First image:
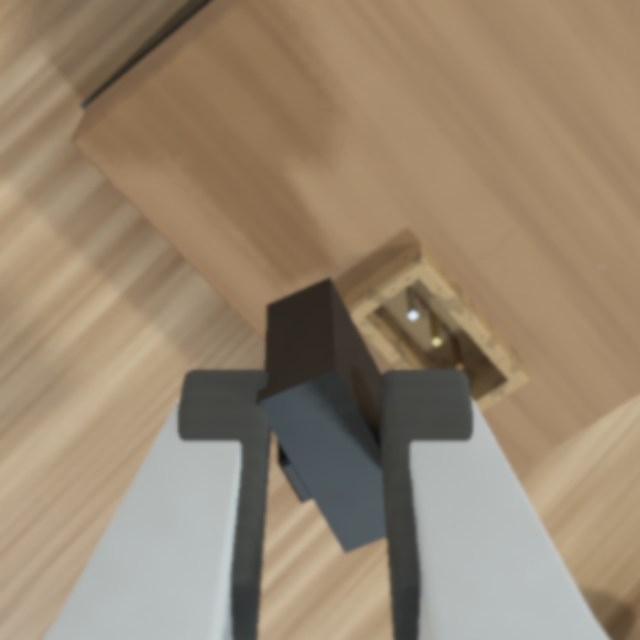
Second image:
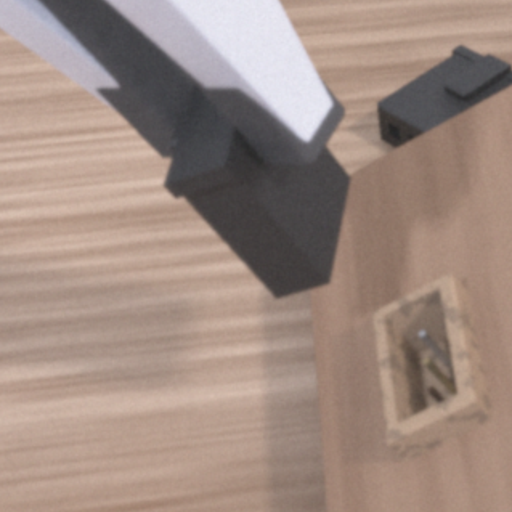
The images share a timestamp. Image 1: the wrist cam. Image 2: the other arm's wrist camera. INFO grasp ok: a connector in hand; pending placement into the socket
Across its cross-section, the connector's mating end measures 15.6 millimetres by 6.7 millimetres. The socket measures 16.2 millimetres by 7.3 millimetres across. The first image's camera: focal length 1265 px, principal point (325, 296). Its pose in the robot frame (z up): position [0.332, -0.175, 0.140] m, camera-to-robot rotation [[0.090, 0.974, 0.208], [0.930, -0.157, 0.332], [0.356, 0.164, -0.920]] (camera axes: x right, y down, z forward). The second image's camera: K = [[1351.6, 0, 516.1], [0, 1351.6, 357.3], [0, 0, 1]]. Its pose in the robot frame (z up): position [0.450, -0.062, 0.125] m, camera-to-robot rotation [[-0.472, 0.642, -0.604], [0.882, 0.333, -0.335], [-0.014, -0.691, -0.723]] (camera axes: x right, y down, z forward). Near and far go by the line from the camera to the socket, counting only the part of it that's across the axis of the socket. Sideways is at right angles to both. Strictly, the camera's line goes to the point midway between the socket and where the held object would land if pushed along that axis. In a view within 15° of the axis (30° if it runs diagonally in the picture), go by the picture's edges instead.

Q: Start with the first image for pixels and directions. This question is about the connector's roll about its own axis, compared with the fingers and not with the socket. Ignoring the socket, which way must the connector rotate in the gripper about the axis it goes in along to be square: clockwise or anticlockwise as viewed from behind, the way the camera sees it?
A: clockwise

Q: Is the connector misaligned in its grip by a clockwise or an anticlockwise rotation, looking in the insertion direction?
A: Anticlockwise

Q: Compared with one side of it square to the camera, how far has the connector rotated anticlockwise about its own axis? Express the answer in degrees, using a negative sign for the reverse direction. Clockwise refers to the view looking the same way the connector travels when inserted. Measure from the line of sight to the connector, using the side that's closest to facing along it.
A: +22

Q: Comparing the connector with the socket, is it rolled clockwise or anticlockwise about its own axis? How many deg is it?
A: clockwise, 14°

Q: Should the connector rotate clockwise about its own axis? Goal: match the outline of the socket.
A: no

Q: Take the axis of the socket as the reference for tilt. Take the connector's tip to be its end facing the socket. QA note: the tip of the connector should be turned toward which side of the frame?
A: Right

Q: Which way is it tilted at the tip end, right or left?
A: left

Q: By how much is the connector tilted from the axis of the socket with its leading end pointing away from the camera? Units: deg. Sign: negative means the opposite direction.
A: +1

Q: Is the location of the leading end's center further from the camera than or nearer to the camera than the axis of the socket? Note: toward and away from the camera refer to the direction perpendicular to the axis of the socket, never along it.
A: nearer
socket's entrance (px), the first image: (437, 348)
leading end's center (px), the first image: (333, 353)
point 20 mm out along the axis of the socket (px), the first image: (454, 458)
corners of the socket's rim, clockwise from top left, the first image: (364, 316), (419, 277), (509, 380), (455, 415)
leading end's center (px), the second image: (316, 238)
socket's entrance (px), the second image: (419, 353)
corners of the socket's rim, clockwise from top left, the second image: (383, 315), (439, 286), (458, 394), (397, 423)
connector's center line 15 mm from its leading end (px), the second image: (236, 143)
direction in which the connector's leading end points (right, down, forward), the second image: [0.43, 0.58, 0.69]
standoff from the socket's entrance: 11.0 mm
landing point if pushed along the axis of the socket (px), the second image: (370, 298)
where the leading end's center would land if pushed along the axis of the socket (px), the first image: (332, 300)
